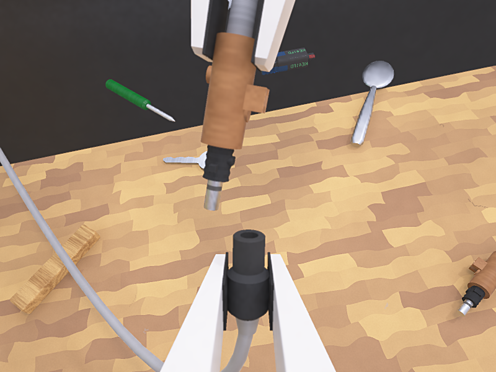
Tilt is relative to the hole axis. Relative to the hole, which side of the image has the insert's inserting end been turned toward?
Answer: Left
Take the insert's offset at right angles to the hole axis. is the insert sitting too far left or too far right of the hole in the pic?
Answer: too far left
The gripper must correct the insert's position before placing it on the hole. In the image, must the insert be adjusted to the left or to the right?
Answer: To the right
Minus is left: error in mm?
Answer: -11 mm
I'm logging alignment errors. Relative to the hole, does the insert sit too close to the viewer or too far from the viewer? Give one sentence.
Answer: It sits too far from the viewer.
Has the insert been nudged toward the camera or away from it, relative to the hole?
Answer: Away from it
